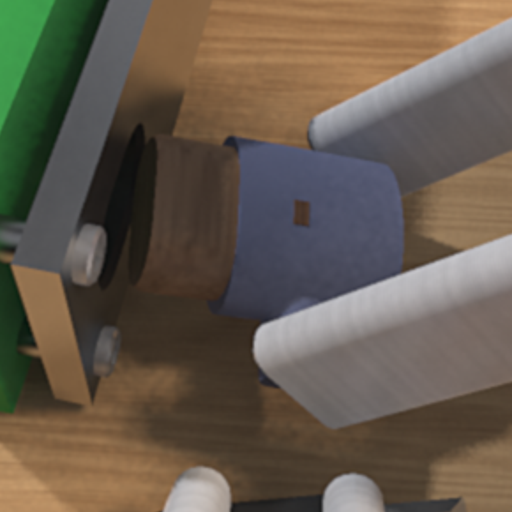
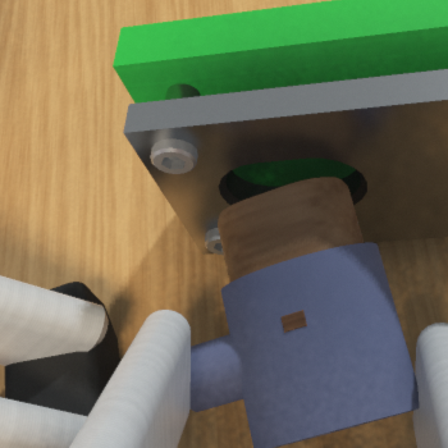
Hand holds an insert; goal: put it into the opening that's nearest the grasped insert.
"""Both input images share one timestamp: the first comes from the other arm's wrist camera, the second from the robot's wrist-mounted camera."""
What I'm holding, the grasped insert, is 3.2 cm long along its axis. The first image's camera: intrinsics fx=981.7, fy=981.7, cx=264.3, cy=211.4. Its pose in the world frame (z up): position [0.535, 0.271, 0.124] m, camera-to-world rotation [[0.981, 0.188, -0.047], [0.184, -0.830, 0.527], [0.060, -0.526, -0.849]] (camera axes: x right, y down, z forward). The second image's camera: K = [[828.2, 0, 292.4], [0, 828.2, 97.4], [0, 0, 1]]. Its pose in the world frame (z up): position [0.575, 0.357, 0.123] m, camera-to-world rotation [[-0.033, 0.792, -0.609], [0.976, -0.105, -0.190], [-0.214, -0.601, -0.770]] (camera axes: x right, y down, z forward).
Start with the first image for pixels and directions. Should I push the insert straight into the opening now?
No. Swing the insert's tail end 21 degrees toward the viewer, pivoting on its tip. Twist it 9 degrees clockwise, as seen from its tail end. Shift the insert 2.1 mm away from the viewer. Then slide it straight in.
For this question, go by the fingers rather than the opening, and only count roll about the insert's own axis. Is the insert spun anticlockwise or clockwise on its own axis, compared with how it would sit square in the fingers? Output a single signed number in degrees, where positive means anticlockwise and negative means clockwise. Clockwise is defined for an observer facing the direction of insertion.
+18
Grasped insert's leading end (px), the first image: (142, 210)
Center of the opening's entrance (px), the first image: (122, 205)
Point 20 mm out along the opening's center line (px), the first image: (281, 236)
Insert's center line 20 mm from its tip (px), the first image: (295, 234)
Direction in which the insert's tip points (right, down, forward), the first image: [-0.94, -0.15, -0.31]
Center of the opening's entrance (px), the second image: (292, 189)
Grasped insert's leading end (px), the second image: (281, 200)
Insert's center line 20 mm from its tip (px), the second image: (316, 340)
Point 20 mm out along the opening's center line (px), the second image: (287, 318)
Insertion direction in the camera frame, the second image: [0.03, -0.79, 0.61]
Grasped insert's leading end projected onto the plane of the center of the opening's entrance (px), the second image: (282, 183)
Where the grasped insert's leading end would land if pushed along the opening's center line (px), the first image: (119, 206)
